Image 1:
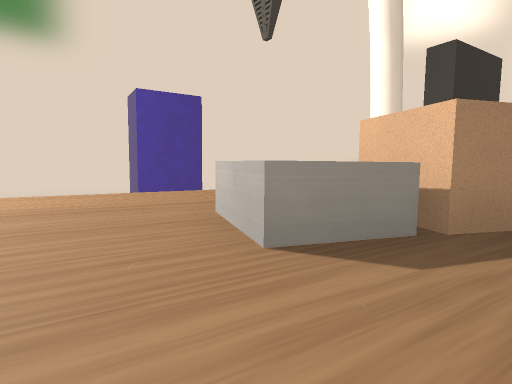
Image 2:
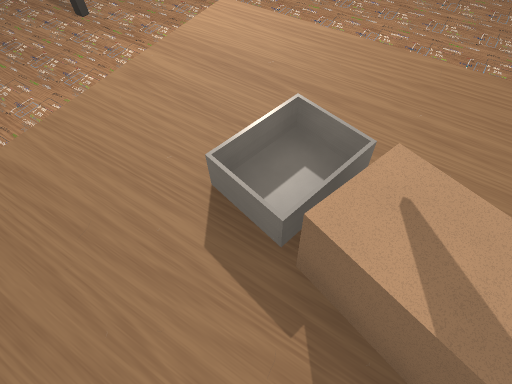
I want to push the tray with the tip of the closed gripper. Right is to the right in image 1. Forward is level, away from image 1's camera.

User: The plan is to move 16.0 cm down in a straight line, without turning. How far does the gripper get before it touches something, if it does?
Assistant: About 12.1 cm
